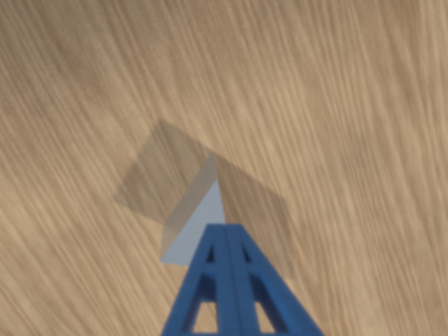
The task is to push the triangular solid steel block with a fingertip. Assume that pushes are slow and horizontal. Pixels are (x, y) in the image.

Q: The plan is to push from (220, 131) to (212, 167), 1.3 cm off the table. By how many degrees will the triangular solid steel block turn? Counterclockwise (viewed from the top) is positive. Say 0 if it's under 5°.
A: 0
